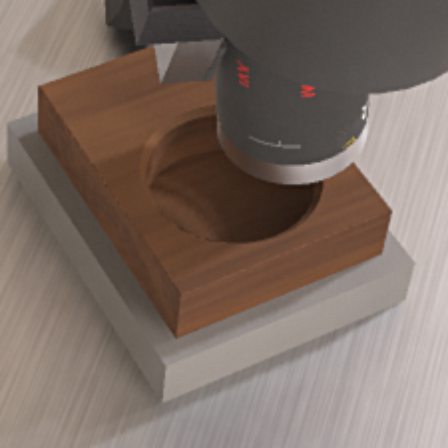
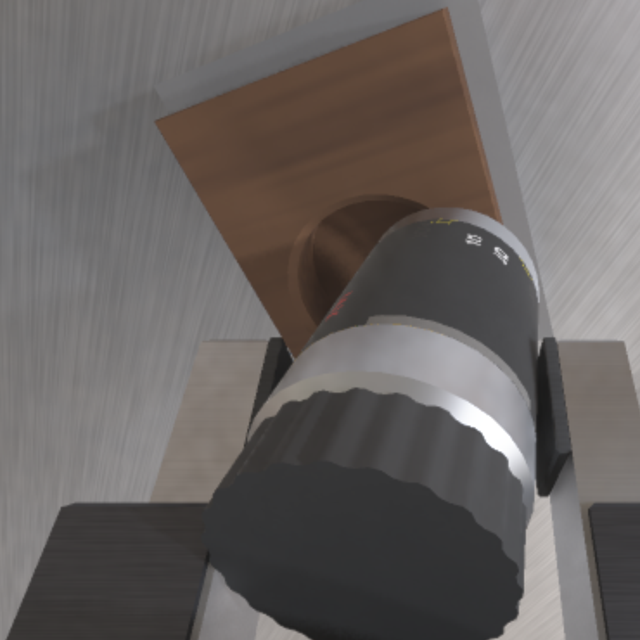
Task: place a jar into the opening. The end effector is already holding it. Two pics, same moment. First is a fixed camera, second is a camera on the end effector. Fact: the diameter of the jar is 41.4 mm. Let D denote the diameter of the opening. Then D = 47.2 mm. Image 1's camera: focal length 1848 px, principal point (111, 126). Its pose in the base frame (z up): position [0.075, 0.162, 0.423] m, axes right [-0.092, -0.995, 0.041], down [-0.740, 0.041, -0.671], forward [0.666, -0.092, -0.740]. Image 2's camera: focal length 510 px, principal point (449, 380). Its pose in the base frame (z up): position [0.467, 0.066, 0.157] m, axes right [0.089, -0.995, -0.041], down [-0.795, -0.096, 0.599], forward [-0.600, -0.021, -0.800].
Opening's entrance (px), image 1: (231, 172)
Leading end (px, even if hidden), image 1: (291, 131)
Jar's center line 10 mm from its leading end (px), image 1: (292, 107)
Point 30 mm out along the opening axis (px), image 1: (241, 98)
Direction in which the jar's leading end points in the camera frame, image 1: [0.07, 0.66, 0.75]
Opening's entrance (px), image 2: (385, 293)
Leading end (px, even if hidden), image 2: (452, 290)
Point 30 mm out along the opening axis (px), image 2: (366, 358)
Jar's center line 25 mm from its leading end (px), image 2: (434, 345)
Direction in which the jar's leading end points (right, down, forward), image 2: [0.15, -0.59, 0.80]
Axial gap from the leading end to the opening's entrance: 8.1 mm
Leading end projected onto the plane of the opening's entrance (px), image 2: (453, 275)
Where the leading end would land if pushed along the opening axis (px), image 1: (288, 151)

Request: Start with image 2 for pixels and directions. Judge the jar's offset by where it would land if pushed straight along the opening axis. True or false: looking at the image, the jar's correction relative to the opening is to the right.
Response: False

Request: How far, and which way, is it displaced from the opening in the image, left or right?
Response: 16.1 mm right

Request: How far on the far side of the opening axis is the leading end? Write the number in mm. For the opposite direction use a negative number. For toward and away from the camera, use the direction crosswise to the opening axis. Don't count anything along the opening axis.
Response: -9.0

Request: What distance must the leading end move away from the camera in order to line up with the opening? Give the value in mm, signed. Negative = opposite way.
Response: +9.0

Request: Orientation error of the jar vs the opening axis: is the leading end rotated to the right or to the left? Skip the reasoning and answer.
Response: Right
